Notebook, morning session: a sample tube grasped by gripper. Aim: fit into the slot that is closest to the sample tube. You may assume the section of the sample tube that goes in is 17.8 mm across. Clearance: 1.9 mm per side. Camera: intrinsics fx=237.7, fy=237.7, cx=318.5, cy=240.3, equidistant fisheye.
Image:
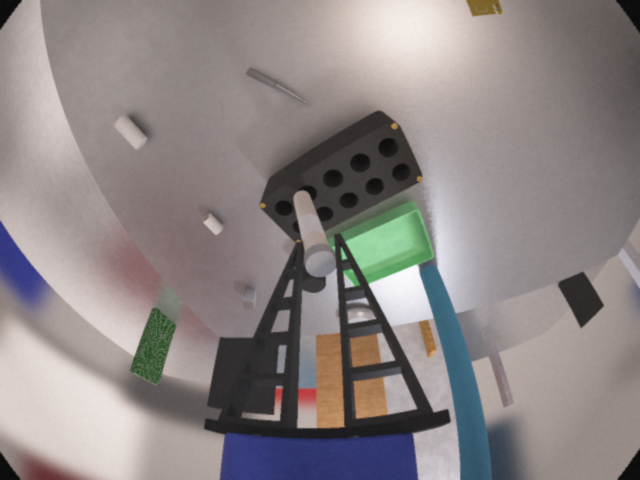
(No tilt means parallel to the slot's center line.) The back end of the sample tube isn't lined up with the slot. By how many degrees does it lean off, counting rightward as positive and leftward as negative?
+9°
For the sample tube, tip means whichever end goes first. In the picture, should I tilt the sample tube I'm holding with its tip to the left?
No
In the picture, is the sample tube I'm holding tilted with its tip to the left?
Yes
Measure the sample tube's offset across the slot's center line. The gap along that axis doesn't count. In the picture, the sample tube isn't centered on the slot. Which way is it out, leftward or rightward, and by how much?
Leftward, 5.8 mm
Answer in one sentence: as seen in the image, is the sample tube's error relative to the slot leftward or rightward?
Its error is leftward.
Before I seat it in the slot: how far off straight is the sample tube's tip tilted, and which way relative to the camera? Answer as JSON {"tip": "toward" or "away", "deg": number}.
{"tip": "away", "deg": 10}
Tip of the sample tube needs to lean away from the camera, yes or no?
No
